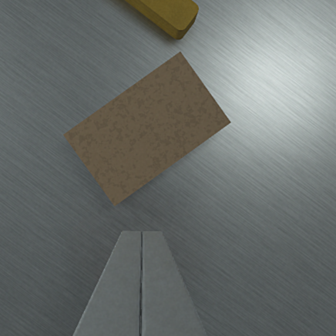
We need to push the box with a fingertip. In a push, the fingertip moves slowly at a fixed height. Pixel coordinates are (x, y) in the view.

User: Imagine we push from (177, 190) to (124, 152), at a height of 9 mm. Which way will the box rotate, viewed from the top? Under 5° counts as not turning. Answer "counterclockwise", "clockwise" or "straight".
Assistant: clockwise
